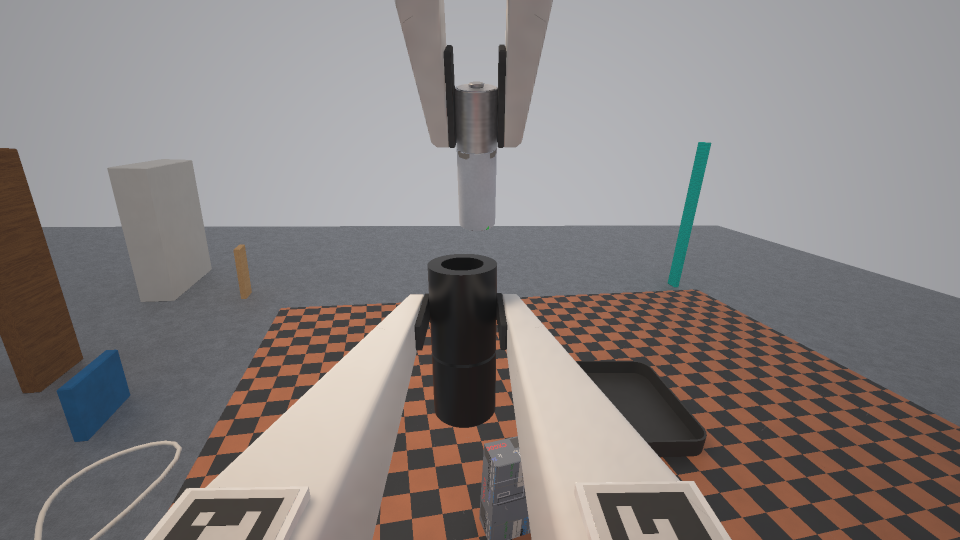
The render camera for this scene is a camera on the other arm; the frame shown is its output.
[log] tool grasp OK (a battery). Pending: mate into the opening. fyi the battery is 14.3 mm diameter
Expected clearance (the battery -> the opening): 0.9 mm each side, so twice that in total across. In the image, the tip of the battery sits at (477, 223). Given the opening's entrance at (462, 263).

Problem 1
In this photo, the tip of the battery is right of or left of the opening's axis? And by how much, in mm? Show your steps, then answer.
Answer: Tip at (477, 223), opening at (462, 263)
Gap along the axis ≈ 12.4 mm
Pushed straight in, it lands at (477, 252)
Its miss has a component of 15.1 px right
Scale that way ≈ 2.56 px/mm
Offset = 15.1 / 2.56 = 5.9 mm
=> 5.9 mm right
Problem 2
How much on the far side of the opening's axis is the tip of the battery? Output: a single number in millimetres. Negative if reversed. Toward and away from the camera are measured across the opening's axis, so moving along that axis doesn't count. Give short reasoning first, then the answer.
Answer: Tip at (477, 223), opening at (462, 263)
Gap along the axis ≈ 12.4 mm
Pushed straight in, it lands at (477, 252)
Its miss has a component of 10.6 px away from the camera
Scale that way ≈ 0.75 px/mm
Offset = 10.6 / 0.75 = 14.1 mm
=> 14.1
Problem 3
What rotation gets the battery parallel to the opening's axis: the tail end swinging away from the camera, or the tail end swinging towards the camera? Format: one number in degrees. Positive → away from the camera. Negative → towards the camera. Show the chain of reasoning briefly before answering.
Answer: If it were straight, the battery would be seen about 78° from end-on
It's seen about 62° from end-on
Its tail end leans 78 - 62 = 16° towards the camera, so its tip points away from the camera
=> 16
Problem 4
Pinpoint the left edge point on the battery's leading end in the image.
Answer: (459, 223)
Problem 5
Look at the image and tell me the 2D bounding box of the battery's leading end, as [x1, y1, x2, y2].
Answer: [459, 214, 495, 231]
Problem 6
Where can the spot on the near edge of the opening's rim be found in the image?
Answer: (462, 270)
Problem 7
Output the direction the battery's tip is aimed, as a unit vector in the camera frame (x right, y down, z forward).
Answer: [0.00, 0.82, 0.57]
